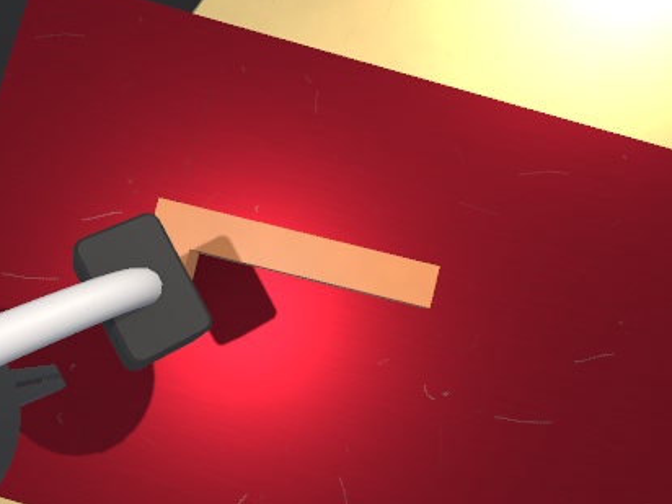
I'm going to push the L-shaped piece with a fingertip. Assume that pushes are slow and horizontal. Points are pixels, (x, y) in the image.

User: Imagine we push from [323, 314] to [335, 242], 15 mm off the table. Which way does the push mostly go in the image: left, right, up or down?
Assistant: up

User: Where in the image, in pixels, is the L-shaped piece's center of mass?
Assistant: [260, 264]

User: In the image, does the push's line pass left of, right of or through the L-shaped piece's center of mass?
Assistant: Right of it

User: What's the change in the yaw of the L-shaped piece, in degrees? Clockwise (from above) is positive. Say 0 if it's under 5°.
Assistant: -19
